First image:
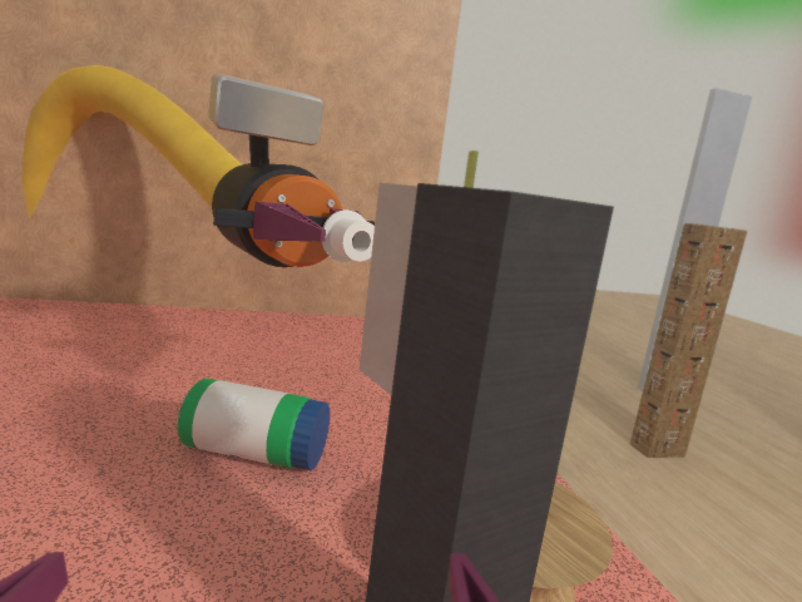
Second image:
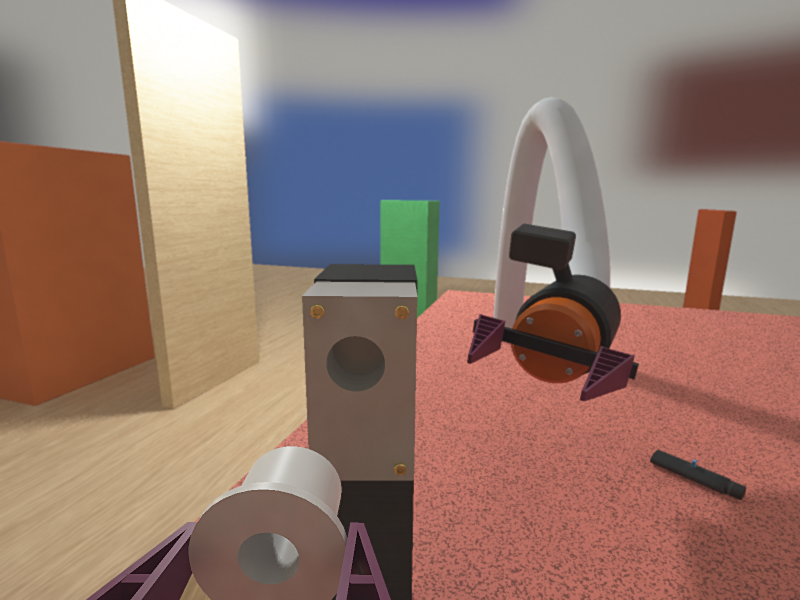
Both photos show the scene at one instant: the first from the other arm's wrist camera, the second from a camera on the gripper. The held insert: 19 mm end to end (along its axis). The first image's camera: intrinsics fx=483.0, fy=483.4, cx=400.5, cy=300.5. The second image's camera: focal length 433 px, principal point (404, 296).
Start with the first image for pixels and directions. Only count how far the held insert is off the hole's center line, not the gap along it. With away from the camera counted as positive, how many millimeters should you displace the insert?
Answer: -8.1 mm
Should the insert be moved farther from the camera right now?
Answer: No
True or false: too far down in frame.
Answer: True
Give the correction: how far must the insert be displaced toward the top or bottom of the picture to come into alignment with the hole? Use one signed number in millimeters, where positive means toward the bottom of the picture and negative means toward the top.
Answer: -2.7 mm
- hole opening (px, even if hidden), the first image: (419, 253)
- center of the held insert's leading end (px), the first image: (361, 241)
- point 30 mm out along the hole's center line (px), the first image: (382, 242)
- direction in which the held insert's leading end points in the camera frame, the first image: [0.53, 0.25, -0.81]
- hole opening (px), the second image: (355, 364)
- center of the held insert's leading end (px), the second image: (294, 488)
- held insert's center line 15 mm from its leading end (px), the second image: (275, 540)
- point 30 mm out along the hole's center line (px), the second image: (345, 401)
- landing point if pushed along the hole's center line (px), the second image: (335, 375)
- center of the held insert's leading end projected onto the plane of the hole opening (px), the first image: (432, 264)
